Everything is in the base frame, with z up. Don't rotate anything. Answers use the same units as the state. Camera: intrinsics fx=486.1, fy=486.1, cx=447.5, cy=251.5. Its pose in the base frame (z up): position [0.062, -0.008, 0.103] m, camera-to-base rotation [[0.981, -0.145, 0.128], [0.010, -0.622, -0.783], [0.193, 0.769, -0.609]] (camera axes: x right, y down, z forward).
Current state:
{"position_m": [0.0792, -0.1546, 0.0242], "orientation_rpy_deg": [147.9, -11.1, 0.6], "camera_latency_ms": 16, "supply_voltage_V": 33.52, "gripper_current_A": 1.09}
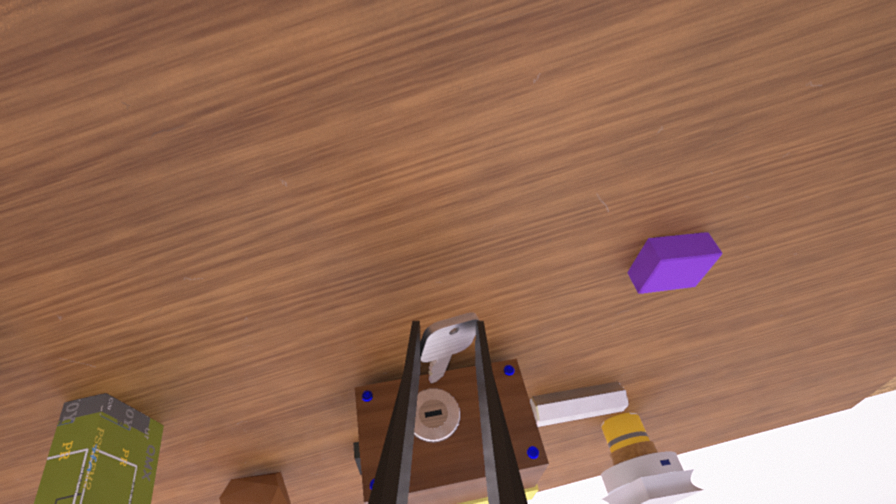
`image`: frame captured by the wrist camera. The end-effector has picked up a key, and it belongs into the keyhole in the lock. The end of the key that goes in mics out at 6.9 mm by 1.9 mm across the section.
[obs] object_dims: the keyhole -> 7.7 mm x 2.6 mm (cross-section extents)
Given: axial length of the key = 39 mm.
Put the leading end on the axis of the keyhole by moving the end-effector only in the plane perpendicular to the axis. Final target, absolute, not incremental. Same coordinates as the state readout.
[0.0793, -0.1546, 0.0229]
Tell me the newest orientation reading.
[147.9, -11.1, 0.6]
